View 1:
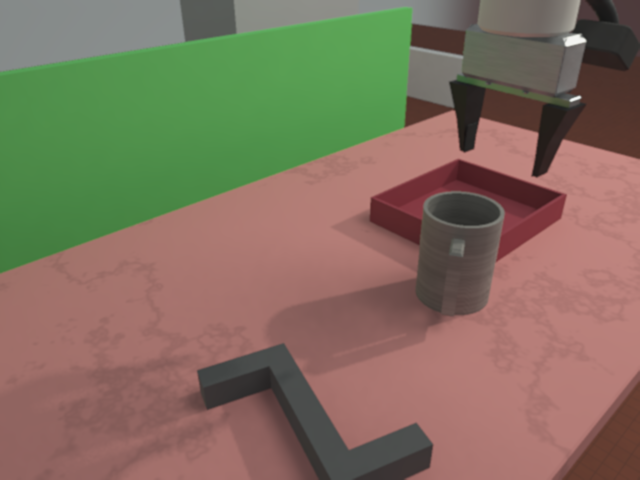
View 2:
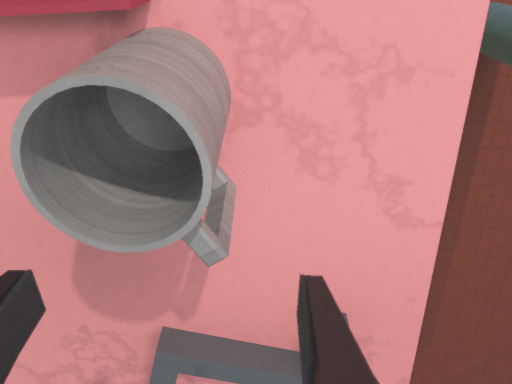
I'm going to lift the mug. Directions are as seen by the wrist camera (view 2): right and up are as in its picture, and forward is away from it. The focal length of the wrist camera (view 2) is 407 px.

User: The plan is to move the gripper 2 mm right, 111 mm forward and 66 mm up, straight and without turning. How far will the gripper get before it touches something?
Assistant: About 120 mm
